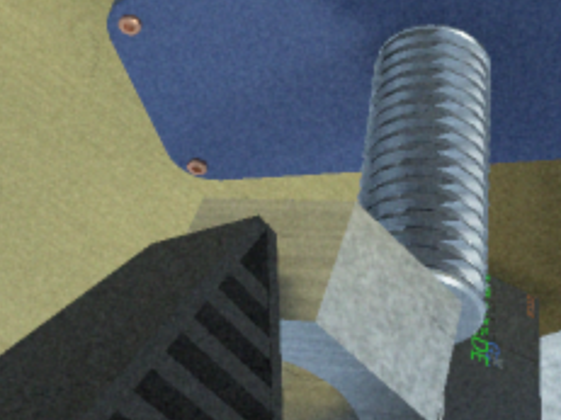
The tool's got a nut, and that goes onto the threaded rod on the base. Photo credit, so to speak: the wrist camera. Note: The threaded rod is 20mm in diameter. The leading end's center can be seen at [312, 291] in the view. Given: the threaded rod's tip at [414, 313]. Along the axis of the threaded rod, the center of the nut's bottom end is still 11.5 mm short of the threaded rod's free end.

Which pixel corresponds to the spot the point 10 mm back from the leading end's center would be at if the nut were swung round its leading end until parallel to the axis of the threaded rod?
[301, 364]
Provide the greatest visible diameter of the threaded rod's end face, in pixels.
130 px
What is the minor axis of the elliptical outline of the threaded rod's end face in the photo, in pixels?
71 px
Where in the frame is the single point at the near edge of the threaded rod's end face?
[421, 276]
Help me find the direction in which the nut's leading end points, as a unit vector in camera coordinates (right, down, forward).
[0.29, -0.64, 0.71]
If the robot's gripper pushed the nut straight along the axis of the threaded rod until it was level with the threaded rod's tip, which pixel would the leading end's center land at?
[323, 216]
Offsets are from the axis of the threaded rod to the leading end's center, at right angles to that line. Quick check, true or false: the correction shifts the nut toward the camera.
False
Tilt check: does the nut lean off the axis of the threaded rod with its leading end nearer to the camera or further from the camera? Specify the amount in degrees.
further, 4°
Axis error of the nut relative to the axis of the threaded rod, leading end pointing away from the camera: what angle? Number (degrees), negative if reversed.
4
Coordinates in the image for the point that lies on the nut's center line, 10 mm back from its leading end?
[288, 358]
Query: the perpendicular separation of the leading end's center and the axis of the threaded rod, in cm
2.38 cm
